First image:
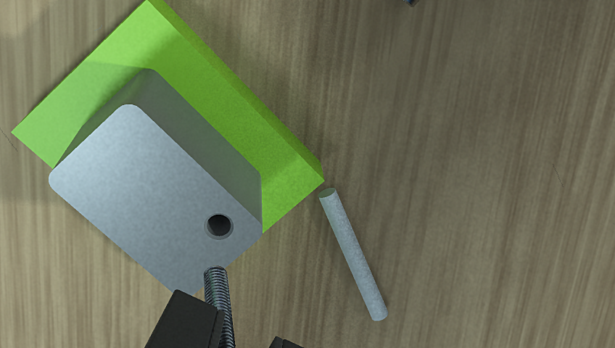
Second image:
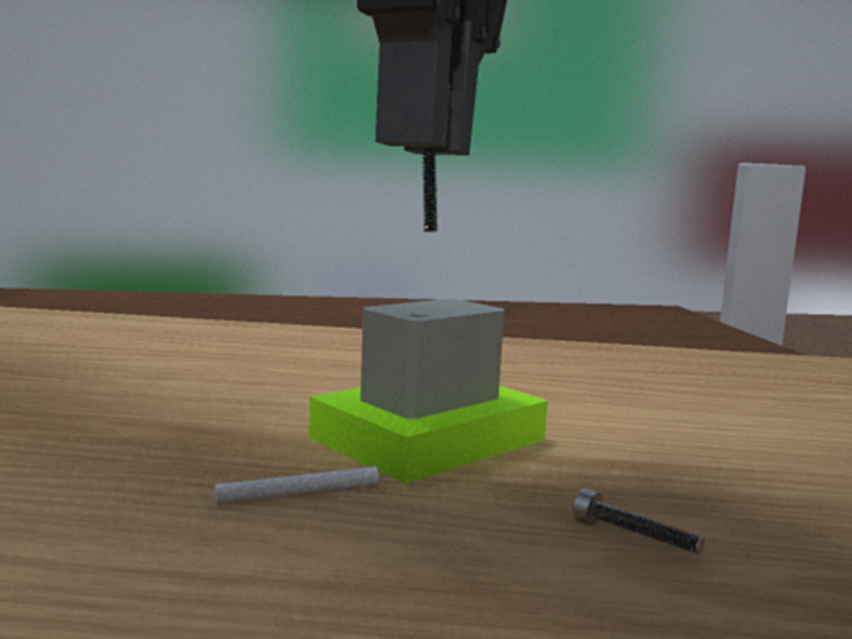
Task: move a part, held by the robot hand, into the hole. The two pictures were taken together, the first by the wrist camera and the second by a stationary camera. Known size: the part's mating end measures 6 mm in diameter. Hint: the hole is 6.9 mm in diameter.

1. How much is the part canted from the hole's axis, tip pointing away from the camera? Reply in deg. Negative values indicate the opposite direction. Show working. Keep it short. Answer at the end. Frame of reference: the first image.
If it were straight, the part would be seen about 30° from end-on
It's seen about 34° from end-on
Its rear end leans 34 - 30 = 4° away from the camera, so its tip points toward the camera
=> -4

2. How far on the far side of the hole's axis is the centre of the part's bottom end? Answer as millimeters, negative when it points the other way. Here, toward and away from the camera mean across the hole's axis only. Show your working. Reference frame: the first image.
The first image: tip at (215, 275), hole at (218, 226)
The second image: tip at (430, 231), hole at (418, 315)
Let g be the gap along the axis, d the offset away from the first image's camera, and s the offset to the right in the first image
s ≈ 0.3 mm
In the first image it looks 11.8 mm out along the axis: 0.44 g + 0.9 d = 11.8
In the second image it looks 33.0 mm out along the axis: 0.98 g + 0.02 d - 0.18 s = 33.0
Solving: g = 33.8 mm, d = -3.4 mm
=> -3.4
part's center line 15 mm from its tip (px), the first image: (218, 311)
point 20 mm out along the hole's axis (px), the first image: (215, 260)
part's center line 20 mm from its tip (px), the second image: (429, 179)
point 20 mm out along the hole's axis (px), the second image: (421, 265)
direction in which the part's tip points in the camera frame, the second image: [0.03, 0.96, 0.27]
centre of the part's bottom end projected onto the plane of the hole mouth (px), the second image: (426, 315)
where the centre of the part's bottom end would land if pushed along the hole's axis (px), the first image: (220, 216)

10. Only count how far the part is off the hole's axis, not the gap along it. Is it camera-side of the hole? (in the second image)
Yes.

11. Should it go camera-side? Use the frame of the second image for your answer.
No.

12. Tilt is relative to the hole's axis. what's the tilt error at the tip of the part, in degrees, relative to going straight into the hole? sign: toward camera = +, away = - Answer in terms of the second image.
-5°

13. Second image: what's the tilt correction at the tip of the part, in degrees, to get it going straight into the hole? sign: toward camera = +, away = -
+5°
